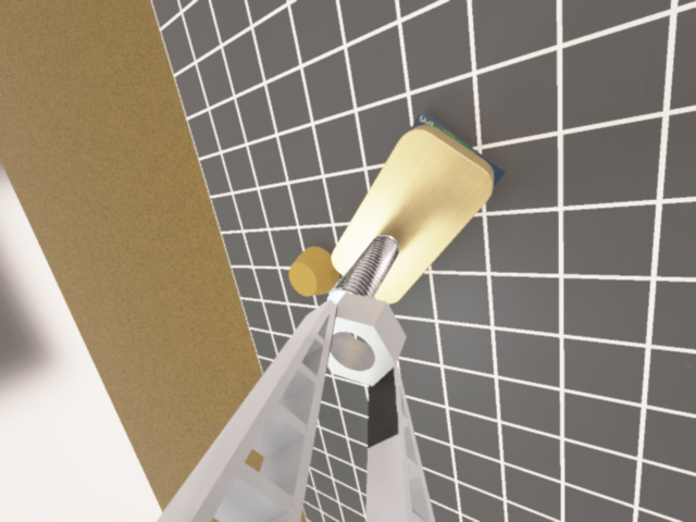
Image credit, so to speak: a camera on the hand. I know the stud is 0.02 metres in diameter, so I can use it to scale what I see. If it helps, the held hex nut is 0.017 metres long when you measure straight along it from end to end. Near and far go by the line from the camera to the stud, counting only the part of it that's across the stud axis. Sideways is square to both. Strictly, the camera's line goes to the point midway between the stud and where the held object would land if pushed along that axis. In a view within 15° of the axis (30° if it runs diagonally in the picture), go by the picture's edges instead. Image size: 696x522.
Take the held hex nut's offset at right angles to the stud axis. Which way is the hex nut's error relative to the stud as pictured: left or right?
Right
